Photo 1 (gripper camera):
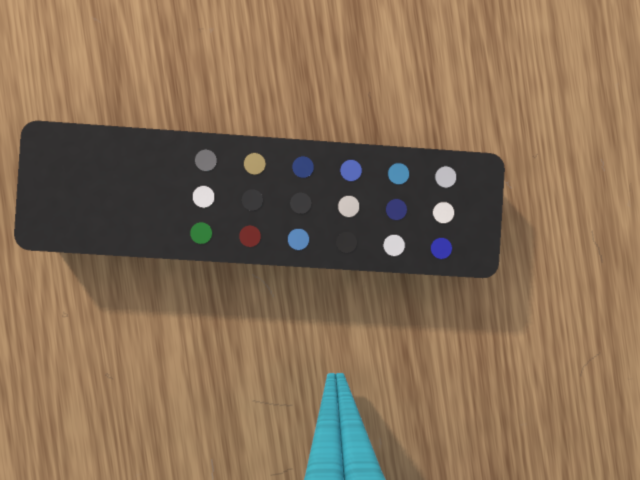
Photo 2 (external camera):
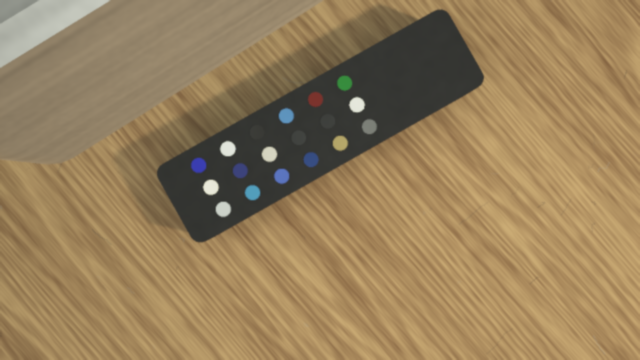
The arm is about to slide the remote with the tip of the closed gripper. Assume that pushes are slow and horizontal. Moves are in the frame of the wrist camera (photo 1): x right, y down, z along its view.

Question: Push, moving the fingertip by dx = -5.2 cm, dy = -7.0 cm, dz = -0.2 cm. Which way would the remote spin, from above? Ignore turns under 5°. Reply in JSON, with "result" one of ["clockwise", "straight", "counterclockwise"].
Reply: {"result": "clockwise"}
